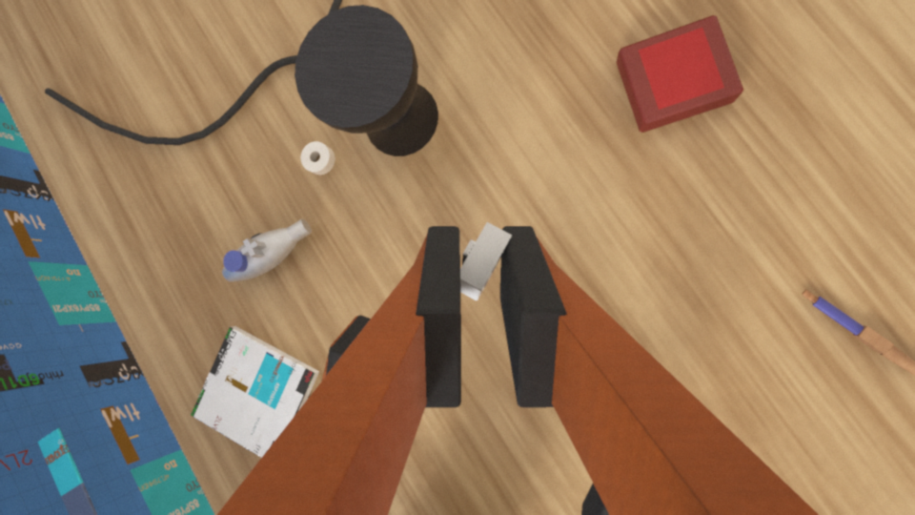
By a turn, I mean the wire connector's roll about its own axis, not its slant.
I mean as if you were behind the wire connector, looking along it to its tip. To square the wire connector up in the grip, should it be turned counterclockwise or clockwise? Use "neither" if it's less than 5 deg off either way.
Counterclockwise
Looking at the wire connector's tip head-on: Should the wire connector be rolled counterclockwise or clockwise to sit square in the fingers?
Clockwise
